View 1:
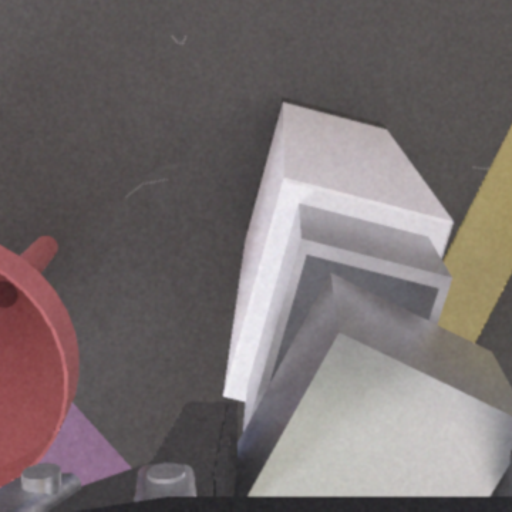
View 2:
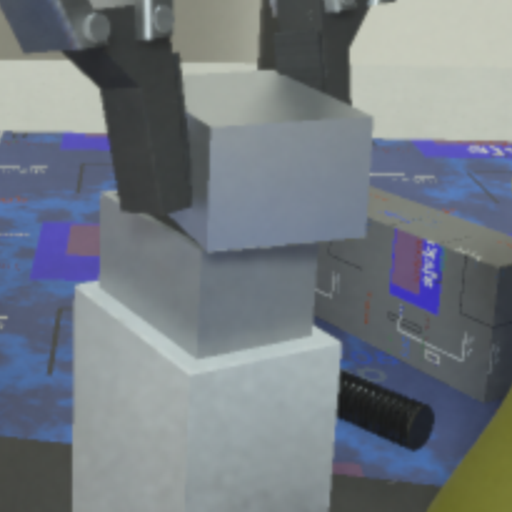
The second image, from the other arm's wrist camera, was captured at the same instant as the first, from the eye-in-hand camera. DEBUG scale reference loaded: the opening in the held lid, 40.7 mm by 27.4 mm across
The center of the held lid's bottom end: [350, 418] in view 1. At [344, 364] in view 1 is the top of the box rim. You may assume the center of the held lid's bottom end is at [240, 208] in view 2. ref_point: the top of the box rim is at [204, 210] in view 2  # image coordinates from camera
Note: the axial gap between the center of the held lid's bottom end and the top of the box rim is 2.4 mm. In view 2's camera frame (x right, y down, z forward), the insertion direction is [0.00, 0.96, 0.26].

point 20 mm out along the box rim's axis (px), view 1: [355, 432]
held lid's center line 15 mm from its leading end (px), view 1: [357, 473]
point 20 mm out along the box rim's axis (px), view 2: [208, 112]
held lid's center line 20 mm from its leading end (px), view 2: [244, 107]
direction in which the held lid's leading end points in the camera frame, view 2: [0.01, 0.96, 0.27]
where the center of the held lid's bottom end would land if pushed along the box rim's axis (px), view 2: [239, 220]
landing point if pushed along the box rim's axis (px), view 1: [348, 410]
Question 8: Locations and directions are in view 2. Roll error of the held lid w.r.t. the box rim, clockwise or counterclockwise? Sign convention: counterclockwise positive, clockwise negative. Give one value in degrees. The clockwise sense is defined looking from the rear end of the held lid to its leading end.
-11.9
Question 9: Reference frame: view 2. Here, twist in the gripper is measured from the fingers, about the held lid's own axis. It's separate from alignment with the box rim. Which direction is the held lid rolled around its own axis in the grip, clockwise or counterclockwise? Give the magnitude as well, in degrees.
clockwise, 27.3°
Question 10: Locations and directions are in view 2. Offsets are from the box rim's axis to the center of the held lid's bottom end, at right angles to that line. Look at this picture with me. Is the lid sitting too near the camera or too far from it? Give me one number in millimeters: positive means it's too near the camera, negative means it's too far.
+5 mm
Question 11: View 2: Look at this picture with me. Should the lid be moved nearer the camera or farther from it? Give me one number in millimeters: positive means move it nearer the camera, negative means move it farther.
-5 mm
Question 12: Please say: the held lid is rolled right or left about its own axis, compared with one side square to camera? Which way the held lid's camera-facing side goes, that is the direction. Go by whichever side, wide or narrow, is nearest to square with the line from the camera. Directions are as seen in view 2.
right
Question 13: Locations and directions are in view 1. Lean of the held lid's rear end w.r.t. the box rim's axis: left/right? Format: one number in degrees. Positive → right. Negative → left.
-0.6
